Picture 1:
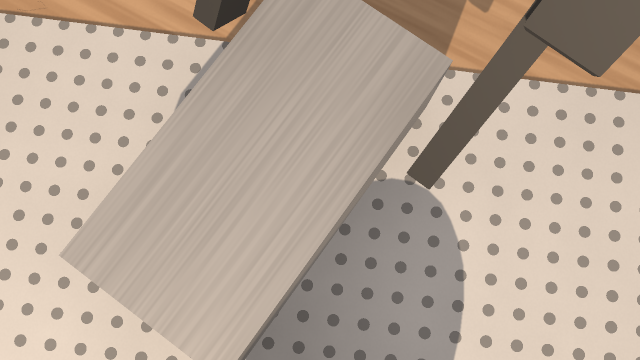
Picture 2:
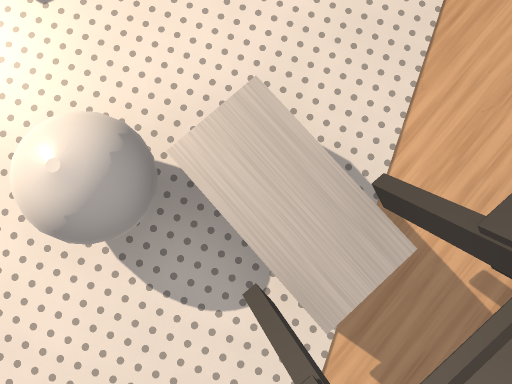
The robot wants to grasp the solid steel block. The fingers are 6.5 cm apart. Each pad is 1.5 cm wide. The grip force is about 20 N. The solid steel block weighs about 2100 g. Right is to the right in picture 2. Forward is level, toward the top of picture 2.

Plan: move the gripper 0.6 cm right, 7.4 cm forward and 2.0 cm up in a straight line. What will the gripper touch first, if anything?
Nothing
